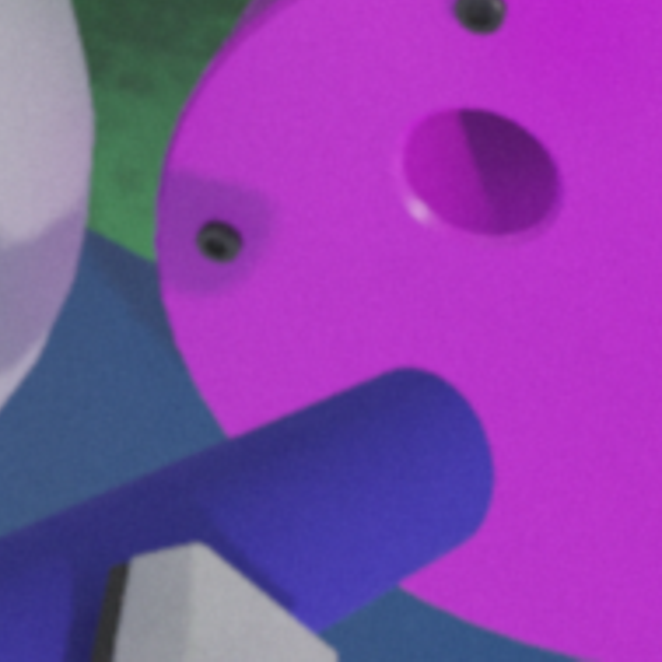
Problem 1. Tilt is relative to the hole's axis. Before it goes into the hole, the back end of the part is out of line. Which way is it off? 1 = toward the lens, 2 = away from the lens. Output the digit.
1
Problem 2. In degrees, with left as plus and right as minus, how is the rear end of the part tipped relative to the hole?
+28°
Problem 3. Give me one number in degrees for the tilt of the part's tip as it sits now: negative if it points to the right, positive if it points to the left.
-28°
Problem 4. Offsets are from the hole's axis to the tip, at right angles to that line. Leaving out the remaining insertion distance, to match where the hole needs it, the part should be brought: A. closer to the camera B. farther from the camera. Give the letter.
A
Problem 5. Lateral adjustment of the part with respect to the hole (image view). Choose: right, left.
Left
